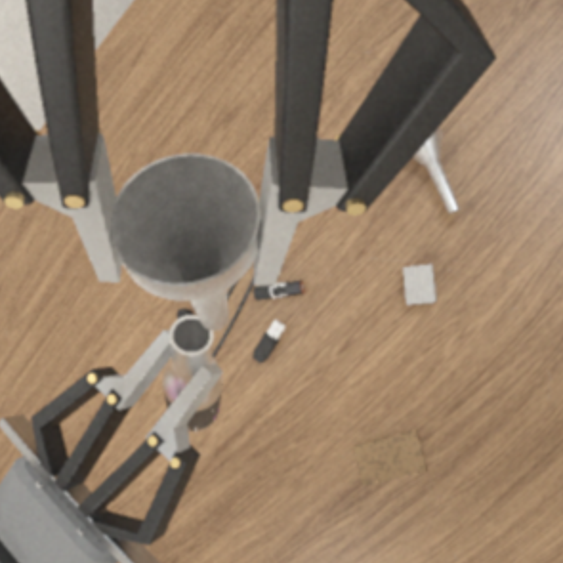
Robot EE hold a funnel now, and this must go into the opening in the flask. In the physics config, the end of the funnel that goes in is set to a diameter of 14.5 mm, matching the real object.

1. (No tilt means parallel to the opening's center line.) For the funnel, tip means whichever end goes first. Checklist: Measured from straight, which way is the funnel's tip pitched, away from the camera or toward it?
The tip is pitched 7° away from the camera.
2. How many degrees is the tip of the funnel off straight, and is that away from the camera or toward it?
7°, away from the camera
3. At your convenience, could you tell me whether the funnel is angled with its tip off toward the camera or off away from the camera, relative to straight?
Away
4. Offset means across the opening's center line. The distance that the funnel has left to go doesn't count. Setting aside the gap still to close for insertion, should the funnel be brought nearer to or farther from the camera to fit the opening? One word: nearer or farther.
farther
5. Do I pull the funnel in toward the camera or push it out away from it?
Push it out away from the camera, 2 mm.
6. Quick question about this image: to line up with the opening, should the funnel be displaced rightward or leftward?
It should be displaced leftward.
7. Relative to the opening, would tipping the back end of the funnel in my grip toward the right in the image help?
Yes
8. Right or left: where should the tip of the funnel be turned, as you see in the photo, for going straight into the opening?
left
